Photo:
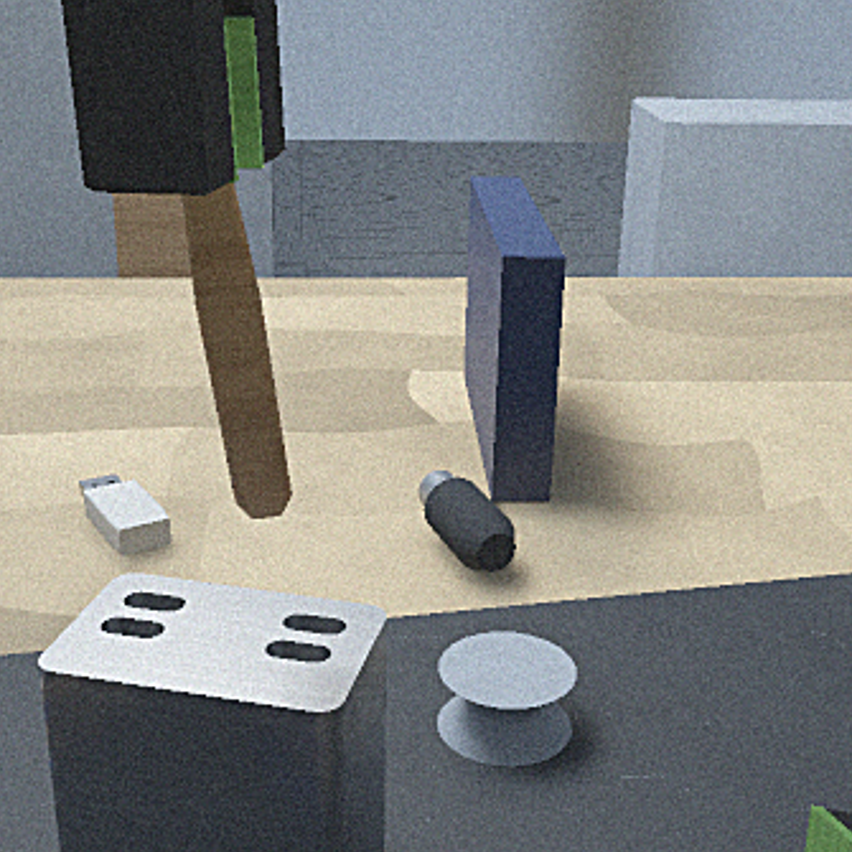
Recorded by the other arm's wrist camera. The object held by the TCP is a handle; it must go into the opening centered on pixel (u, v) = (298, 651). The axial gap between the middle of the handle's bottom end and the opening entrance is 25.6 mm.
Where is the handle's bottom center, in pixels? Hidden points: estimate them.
(266, 513)

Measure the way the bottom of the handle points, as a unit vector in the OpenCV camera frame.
[0.03, 0.74, 0.67]

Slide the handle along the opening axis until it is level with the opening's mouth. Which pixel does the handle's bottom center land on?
(270, 643)

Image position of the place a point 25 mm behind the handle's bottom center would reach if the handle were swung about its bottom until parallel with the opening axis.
(262, 374)

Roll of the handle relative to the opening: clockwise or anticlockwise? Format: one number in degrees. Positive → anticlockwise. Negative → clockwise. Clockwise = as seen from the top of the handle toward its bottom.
21

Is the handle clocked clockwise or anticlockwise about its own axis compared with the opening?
Anticlockwise

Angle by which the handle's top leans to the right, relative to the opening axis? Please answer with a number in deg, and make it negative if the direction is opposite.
-6

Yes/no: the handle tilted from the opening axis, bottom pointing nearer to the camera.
No

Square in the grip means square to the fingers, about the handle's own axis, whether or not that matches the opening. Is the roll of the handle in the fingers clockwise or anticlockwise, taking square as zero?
Anticlockwise

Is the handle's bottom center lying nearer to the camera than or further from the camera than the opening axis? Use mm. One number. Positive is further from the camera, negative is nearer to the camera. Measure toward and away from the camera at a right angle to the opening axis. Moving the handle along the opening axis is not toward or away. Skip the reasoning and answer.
2.9

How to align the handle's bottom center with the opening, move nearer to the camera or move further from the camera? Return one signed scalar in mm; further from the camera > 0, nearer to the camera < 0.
-2.9
